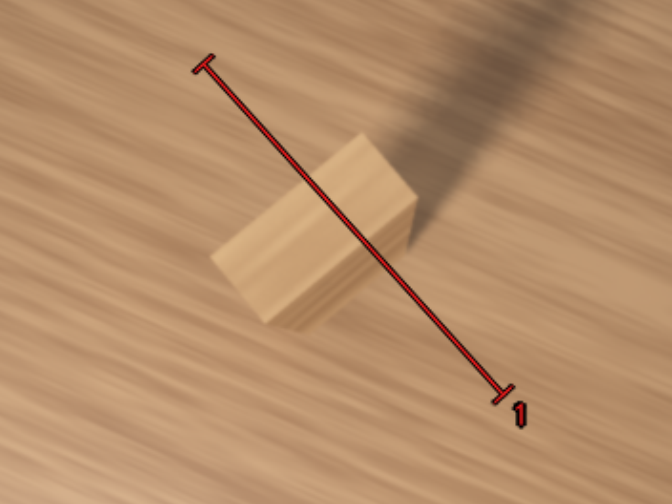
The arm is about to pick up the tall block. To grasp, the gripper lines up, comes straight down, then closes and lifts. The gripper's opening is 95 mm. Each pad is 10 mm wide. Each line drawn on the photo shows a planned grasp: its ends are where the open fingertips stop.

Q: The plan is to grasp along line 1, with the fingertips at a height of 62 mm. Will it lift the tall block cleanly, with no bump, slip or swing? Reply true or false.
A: true
